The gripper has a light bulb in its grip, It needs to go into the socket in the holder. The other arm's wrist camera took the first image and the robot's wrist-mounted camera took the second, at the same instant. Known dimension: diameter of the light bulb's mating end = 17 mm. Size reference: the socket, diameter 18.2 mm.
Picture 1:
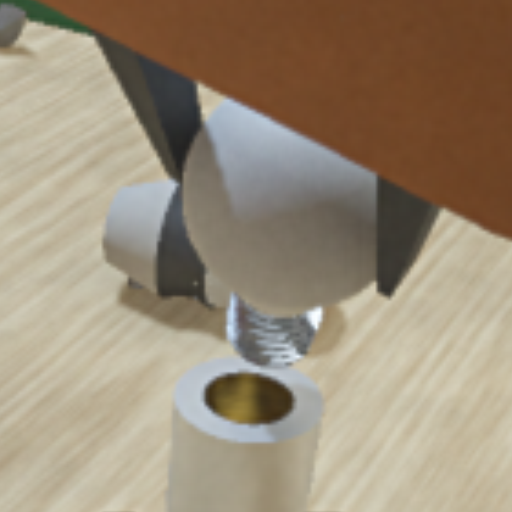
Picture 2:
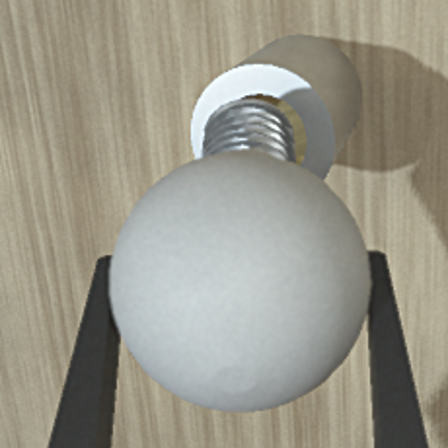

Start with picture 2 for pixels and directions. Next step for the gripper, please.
Swing the light bulb's rear end 12 degrees left and 18 degrees up in the image, pivoting on its leading end. Shift the light bulb 1 mm left and 4 mm down in the image. Then guide it straight in.
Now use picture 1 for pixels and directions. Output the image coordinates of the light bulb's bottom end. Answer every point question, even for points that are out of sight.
[270, 334]
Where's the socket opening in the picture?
[248, 397]
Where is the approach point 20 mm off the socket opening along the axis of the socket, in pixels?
[259, 309]
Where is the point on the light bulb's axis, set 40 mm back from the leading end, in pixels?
[299, 188]
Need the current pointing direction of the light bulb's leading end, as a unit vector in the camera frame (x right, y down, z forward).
[0.00, 0.49, 0.87]
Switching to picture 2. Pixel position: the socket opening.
[261, 139]
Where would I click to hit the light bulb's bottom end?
[249, 136]
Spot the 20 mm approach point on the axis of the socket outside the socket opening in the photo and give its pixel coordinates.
[234, 168]
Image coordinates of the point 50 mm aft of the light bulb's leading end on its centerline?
[238, 334]
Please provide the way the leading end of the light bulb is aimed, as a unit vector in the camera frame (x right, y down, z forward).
[0.00, -0.67, 0.74]
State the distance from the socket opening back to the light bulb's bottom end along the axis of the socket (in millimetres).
13 mm
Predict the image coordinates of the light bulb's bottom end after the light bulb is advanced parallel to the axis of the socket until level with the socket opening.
[266, 119]
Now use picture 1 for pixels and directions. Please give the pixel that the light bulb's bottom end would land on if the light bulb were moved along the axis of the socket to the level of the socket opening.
[263, 390]
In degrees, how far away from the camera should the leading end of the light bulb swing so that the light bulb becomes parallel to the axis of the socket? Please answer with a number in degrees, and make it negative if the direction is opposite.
-22
